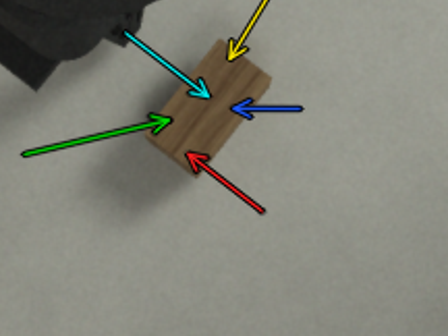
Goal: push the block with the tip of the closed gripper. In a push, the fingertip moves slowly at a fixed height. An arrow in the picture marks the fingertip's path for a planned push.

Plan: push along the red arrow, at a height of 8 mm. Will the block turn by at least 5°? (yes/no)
yes
